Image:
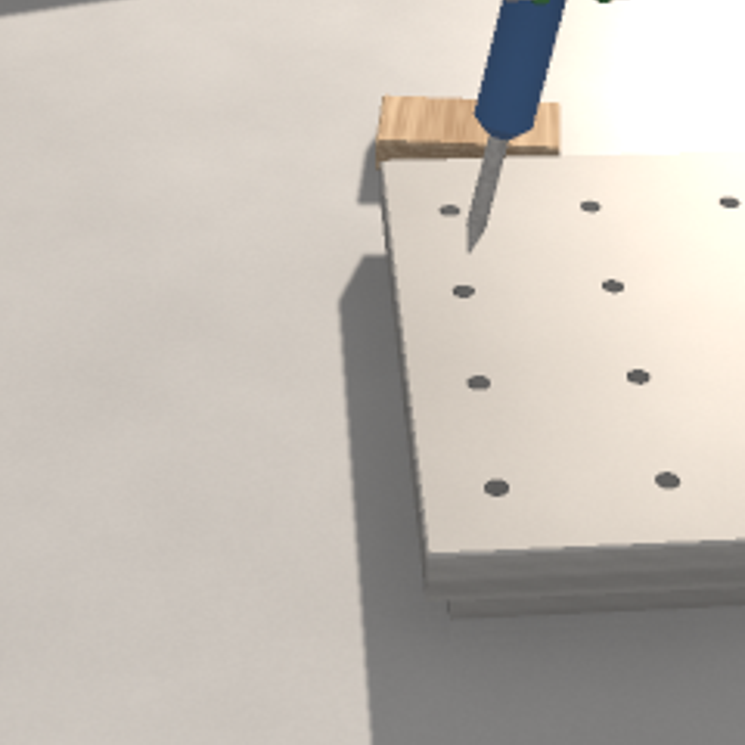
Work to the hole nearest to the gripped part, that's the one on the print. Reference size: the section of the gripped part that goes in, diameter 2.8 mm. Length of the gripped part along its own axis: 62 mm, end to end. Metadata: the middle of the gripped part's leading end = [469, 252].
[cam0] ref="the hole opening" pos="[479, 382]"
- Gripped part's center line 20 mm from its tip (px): [502, 123]
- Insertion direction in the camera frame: [-0.03, 0.89, 0.46]
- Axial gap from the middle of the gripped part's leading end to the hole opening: 23 mm
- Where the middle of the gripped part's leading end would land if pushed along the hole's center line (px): [465, 385]
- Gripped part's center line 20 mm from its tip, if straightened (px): [473, 127]
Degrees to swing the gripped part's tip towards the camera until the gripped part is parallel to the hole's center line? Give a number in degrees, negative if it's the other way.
-6
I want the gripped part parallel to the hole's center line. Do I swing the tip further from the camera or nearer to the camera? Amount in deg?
6° further
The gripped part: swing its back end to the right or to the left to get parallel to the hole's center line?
Left
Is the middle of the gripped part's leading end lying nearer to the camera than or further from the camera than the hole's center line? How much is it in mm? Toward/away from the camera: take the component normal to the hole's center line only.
1 mm nearer
